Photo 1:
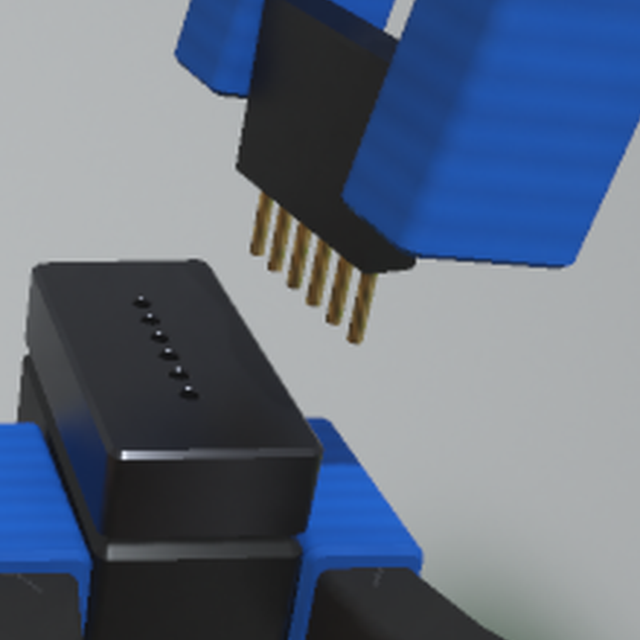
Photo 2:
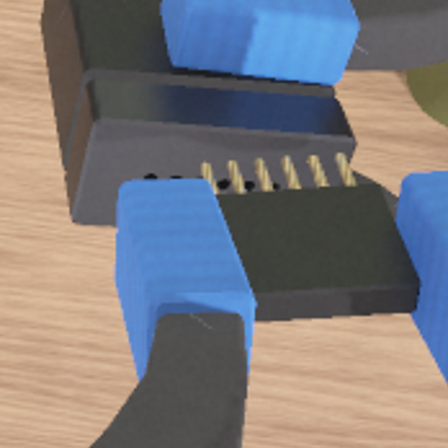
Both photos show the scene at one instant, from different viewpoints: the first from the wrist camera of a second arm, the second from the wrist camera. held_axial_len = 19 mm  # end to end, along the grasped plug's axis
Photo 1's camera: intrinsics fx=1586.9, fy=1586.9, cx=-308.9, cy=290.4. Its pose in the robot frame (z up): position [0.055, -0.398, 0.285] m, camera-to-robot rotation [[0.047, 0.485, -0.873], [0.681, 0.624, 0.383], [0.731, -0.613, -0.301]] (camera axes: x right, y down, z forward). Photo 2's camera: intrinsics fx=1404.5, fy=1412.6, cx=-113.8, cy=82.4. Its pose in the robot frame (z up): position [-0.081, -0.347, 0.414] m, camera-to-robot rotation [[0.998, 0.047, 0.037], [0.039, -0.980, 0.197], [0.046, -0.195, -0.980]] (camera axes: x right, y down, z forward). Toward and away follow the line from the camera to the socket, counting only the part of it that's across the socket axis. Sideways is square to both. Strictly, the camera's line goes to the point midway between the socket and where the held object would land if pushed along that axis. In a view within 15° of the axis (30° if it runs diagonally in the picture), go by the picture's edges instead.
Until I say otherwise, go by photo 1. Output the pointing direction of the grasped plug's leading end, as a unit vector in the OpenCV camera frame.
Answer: [0.01, 0.88, 0.48]
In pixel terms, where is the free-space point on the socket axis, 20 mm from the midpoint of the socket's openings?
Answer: [202, 87]
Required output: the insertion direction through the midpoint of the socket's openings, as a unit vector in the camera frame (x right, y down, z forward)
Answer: [0.02, 0.87, 0.49]
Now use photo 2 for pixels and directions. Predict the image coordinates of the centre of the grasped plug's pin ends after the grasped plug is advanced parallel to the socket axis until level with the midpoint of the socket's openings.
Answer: [259, 124]
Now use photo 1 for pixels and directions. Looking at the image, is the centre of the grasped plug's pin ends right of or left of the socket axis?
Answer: Right
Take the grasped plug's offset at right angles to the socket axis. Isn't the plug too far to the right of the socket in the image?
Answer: Yes
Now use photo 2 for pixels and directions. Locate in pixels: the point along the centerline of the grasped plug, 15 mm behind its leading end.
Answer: [310, 271]
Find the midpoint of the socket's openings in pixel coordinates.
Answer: [211, 184]
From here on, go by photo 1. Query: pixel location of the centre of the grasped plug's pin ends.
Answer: [303, 294]
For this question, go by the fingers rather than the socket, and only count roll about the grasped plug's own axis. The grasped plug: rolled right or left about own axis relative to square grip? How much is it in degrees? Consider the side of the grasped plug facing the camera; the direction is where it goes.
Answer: Right, 3 degrees
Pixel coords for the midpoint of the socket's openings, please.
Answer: [164, 345]
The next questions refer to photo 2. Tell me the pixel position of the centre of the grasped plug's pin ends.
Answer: [272, 161]
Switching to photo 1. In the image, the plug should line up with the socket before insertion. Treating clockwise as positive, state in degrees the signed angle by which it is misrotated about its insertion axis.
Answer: -11°
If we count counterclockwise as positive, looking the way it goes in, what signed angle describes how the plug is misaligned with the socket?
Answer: 11°
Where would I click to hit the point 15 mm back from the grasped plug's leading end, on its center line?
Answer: [344, 91]
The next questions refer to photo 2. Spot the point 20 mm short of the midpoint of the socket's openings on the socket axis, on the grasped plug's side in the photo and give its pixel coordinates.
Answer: [253, 329]
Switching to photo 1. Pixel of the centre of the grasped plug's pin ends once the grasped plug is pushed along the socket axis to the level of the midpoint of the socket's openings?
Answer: [289, 364]
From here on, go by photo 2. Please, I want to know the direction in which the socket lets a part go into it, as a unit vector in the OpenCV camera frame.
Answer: [0.00, -0.60, 0.80]
